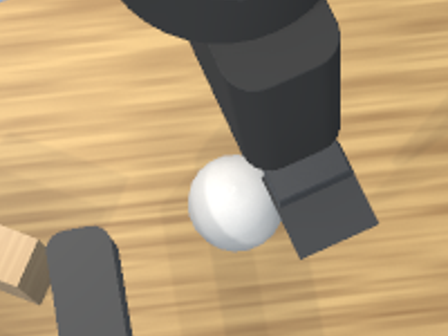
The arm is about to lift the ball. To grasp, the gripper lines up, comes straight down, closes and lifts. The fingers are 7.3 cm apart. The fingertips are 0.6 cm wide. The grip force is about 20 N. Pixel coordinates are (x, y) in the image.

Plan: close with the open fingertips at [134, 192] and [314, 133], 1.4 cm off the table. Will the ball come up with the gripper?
No.
